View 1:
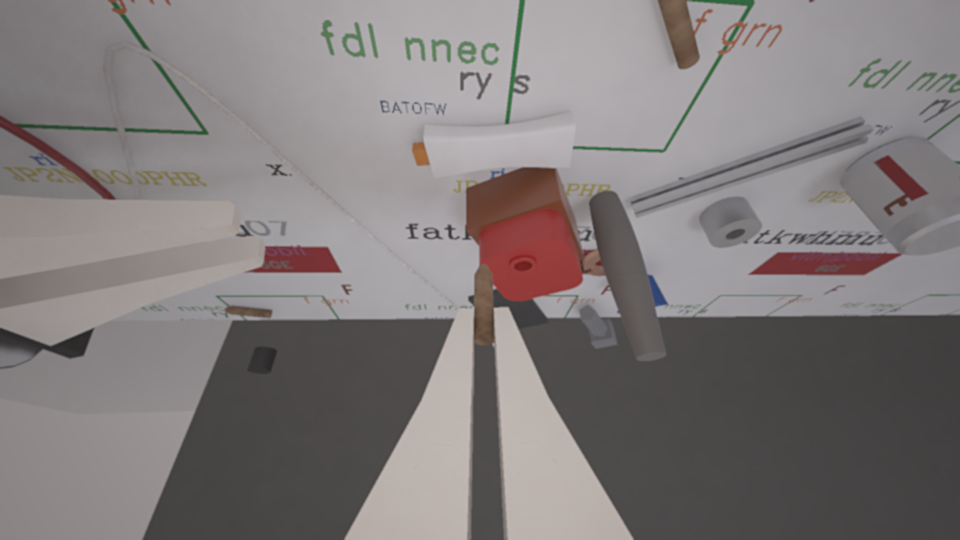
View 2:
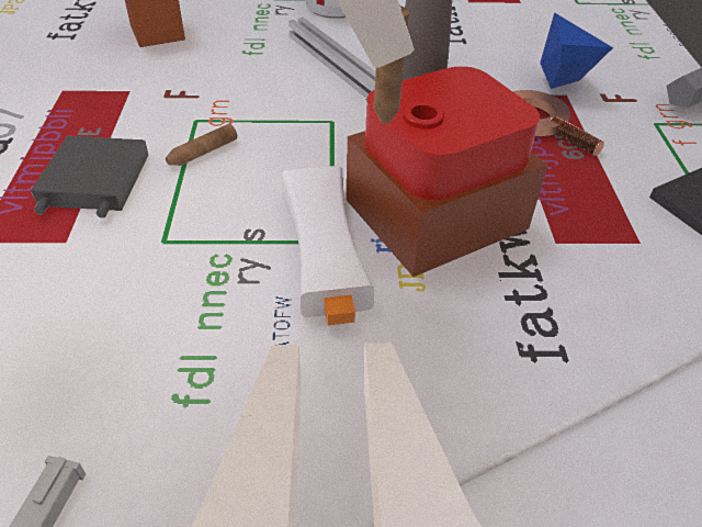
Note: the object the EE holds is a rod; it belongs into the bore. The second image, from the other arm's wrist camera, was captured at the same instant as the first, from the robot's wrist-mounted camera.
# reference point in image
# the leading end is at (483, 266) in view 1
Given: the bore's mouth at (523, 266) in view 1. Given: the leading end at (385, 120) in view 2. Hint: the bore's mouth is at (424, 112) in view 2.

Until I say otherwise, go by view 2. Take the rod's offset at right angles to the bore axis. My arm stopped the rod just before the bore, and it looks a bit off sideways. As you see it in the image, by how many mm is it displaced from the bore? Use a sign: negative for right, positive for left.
+12.7 mm
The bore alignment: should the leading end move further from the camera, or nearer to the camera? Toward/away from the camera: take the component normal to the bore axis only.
Further
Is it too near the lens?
Yes
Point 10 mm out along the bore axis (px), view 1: (524, 282)
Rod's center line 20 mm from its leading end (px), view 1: (483, 305)
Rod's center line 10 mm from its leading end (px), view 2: (387, 92)
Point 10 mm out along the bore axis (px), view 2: (427, 87)
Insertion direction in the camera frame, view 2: [-0.02, 0.70, 0.71]
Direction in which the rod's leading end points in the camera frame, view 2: [-0.03, 0.69, 0.72]
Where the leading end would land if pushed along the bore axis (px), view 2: (383, 147)
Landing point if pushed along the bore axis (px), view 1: (482, 247)
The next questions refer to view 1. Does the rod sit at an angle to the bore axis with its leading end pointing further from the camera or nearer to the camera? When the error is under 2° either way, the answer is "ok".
ok
